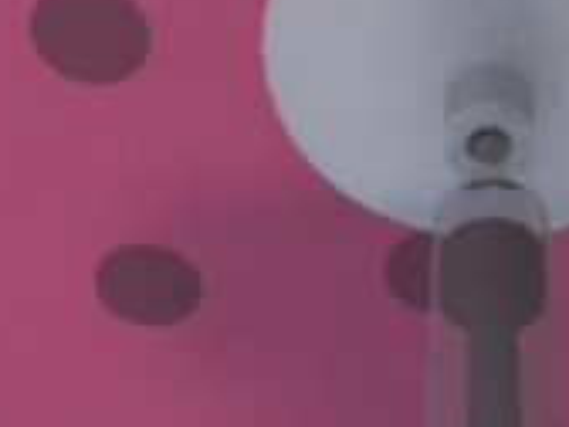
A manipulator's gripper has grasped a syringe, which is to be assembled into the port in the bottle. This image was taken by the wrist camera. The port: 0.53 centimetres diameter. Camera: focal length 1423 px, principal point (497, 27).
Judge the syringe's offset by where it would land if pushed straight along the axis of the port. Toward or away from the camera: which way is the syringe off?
Toward the camera
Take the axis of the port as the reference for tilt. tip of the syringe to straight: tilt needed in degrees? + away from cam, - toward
+7°
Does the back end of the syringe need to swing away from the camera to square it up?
No
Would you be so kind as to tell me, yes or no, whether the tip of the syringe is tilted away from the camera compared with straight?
No
